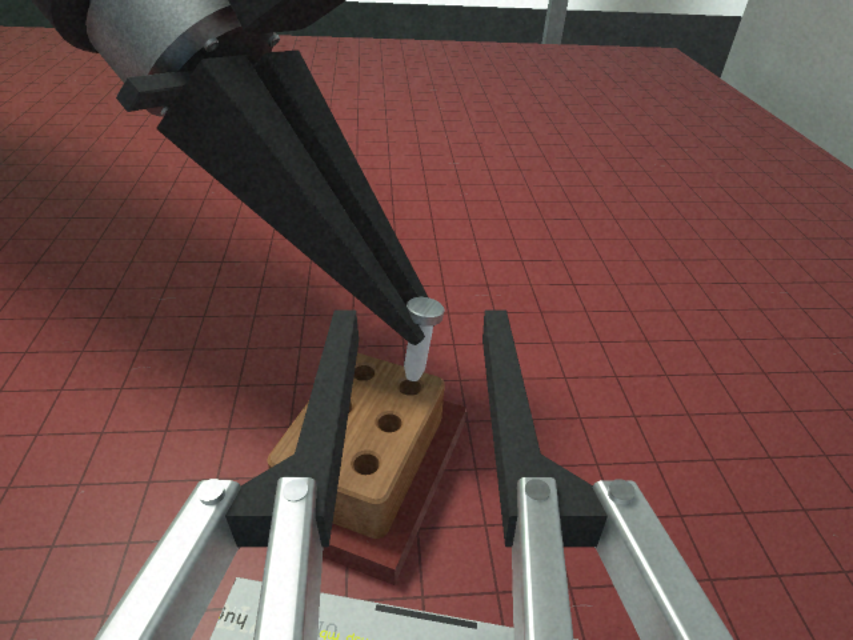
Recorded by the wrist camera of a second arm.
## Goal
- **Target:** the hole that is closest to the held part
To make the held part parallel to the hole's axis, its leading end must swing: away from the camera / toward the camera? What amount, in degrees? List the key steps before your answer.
Leading end at (412, 377)
30 mm back along its center line: (424, 315)
If it were straight, that would be at (415, 320)
The difference has a component of 6.4 px away from the camera
At about 1.63 px/mm, that's 6.4 / 1.63 = 3.9 mm
Its top leans asin(3.9 / 30) = 7° that way, so its leading end points toward the camera
So: away, 7°
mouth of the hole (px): (410, 385)
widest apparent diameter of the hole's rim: 23 px
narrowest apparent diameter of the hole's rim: 16 px
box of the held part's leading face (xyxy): [406, 372, 419, 381]
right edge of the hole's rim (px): (421, 386)
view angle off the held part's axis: 53°
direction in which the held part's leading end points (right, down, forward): [-0.16, 0.83, 0.53]
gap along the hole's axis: 4.6 mm
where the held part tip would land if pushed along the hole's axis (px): (412, 384)
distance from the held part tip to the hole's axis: 1.1 mm
